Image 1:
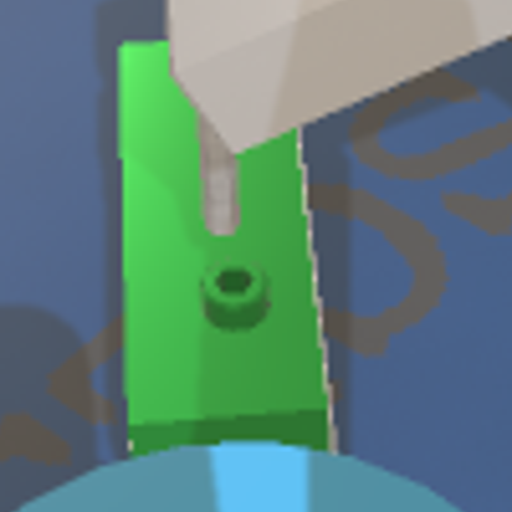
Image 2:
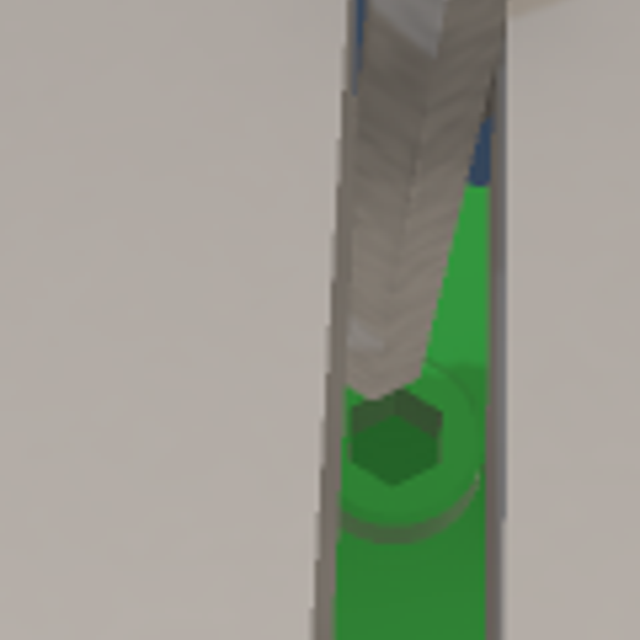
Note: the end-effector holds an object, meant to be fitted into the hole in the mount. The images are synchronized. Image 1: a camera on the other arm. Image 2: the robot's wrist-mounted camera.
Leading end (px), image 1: [222, 226]
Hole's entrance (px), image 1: [234, 281]
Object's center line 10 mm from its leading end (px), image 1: [217, 155]
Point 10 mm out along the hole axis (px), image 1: [228, 214]
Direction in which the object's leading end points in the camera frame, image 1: [0.05, 0.86, 0.51]
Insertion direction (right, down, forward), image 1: [0.07, 0.84, 0.54]
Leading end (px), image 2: [374, 353]
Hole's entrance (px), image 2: [394, 435]
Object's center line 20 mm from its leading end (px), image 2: [404, 181]
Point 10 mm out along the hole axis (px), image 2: [399, 368]
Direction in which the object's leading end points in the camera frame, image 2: [0.07, 0.20, 0.98]
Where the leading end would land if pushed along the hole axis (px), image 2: [372, 417]
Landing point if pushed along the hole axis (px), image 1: [227, 287]

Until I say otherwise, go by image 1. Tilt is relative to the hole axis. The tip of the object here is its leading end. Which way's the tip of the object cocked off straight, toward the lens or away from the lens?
Toward

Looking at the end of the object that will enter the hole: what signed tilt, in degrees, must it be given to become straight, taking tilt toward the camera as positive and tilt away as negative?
-2°

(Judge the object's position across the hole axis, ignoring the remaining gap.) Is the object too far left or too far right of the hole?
left

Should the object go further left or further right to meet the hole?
right

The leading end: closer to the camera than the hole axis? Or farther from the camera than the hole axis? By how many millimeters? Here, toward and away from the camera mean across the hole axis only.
0.9 mm closer

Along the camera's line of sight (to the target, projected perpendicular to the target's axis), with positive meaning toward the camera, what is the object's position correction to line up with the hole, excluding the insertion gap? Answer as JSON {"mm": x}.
{"mm": -0.9}

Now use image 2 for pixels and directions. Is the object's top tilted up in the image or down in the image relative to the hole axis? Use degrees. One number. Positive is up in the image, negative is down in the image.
-1
